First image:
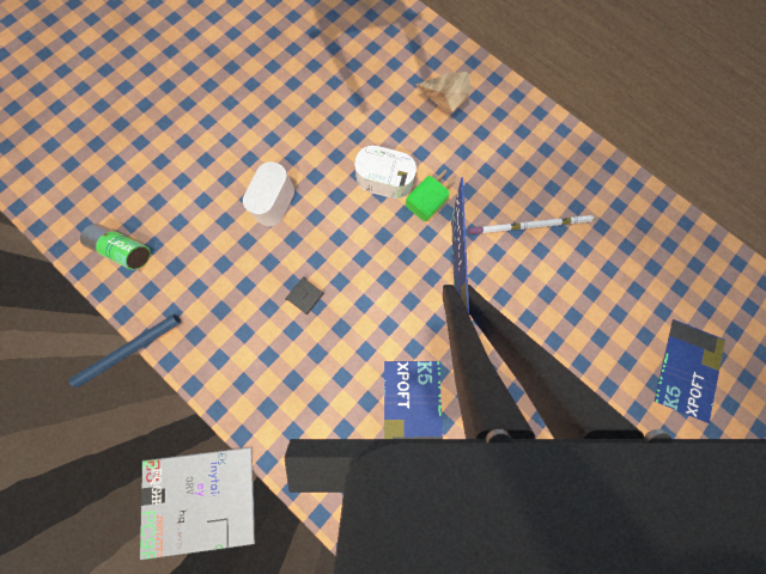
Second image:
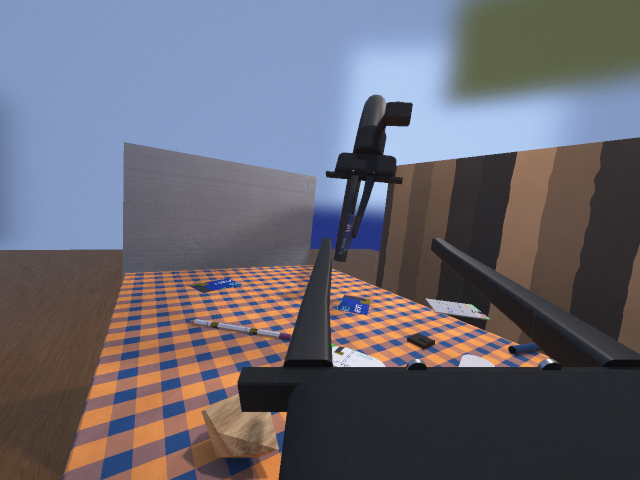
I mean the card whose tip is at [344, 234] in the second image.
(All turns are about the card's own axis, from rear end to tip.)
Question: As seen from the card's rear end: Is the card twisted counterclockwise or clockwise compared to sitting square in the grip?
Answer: Counterclockwise
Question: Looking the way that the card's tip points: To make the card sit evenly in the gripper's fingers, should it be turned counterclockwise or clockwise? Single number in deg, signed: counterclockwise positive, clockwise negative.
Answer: -7
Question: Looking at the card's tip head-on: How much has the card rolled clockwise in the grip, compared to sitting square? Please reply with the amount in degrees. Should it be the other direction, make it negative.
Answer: +7
